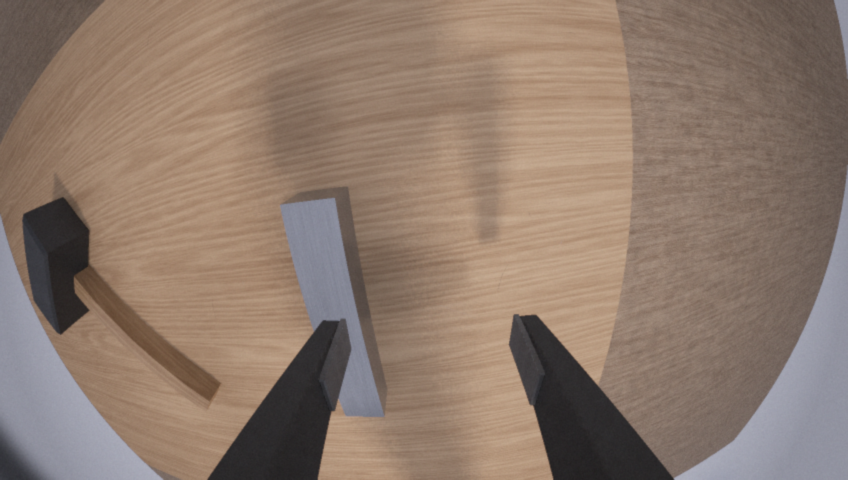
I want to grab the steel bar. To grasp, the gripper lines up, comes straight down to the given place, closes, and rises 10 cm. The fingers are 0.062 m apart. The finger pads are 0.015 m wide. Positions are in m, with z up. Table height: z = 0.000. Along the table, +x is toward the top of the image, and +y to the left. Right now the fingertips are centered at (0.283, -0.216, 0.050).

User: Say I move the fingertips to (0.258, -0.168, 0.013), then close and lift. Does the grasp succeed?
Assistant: Yes.

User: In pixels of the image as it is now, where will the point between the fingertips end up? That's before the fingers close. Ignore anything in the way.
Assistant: (338, 325)

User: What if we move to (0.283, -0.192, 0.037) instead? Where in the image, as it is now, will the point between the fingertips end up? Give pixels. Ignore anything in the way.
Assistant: (371, 313)

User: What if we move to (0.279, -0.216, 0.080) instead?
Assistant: (432, 399)

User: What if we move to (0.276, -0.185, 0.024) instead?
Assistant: (361, 309)
